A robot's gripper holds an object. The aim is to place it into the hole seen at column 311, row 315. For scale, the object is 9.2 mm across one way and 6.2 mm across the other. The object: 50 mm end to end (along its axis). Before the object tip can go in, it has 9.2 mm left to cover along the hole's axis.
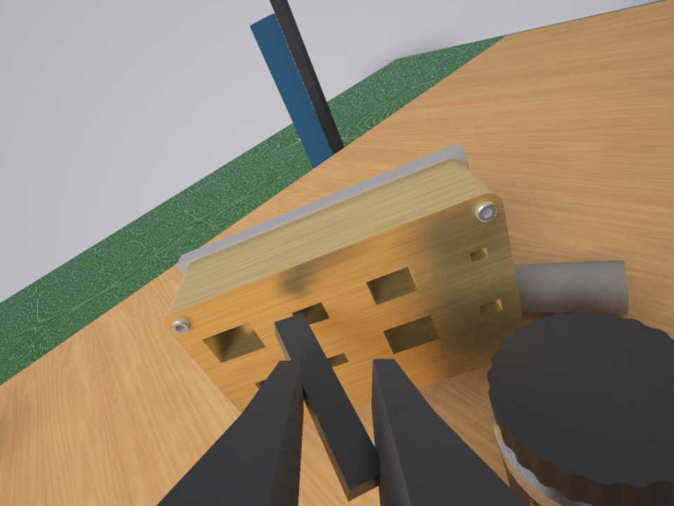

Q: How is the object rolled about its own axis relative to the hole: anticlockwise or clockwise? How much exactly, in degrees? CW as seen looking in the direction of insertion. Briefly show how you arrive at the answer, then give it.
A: Across its tip, its midline runs from (274, 328) to (303, 319)
Matched to the hole, that would run from (276, 332) to (301, 316)
So it's rolled about 21° clockwise
Final answer: clockwise, 21 degrees

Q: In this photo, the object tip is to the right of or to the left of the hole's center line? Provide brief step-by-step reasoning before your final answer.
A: Tip at (289, 324), hole at (311, 315)
Gap along the axis ≈ 9.2 mm
Pushed straight in, it lands at (289, 305)
Its miss has a component of 21.2 px to the left
Scale that way ≈ 3.04 px/mm
Offset = 21.2 / 3.04 = 7.0 mm
Final answer: left

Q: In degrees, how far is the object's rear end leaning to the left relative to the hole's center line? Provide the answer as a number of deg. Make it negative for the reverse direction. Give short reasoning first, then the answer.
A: Tip at (289, 324)
50 mm back along its center line: (367, 485)
If it were straight, that would be at (283, 496)
The difference has a component of 85.9 px to the right
At about 4.84 px/mm, that's 85.9 / 4.84 = 17.7 mm
Its rear end leans asin(17.7 / 50) = 21° that way, so its tip points to the left
Final answer: -21

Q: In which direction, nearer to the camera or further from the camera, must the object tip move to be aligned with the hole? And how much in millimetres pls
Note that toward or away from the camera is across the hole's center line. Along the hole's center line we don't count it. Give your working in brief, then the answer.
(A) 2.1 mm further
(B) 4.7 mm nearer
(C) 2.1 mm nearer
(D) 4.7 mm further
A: Tip at (289, 324), hole at (311, 315)
Gap along the axis ≈ 9.2 mm
Pushed straight in, it lands at (289, 305)
Its miss has a component of 11.0 px nearer to the camera
Scale that way ≈ 2.34 px/mm
Offset = 11.0 / 2.34 = 4.7 mm
Final answer: D

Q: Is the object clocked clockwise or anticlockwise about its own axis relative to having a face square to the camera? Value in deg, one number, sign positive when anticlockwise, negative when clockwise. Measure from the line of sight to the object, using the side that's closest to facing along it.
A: -14

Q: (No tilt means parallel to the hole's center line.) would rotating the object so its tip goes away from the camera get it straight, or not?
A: yes

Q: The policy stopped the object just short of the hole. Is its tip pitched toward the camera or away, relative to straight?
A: Its tip is pitched toward the camera.
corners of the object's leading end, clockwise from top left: (273, 322), (302, 312), (303, 326), (275, 335)
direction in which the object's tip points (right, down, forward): [-0.42, -0.57, 0.70]
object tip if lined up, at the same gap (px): (311, 335)
